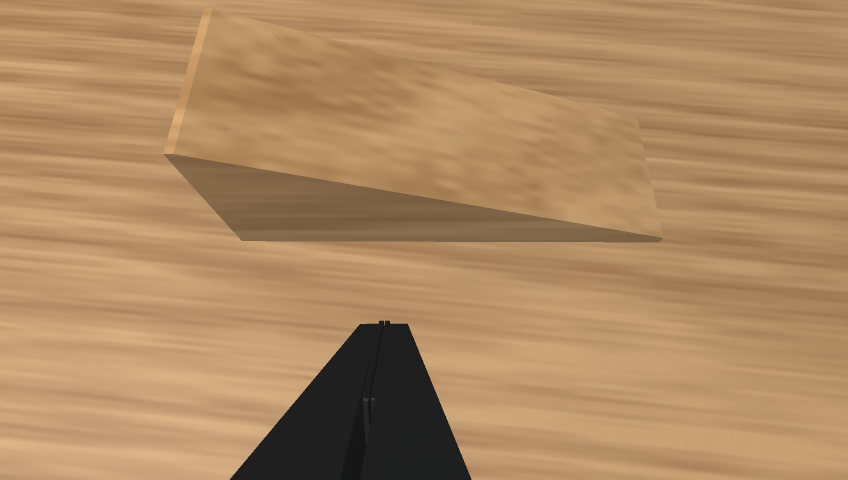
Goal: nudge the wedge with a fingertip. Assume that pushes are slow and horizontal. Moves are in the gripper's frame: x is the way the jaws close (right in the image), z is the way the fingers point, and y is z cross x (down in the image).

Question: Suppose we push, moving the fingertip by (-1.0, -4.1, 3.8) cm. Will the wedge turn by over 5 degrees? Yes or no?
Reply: Yes

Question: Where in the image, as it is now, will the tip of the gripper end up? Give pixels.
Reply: (355, 146)

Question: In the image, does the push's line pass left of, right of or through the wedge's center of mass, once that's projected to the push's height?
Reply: Left of it
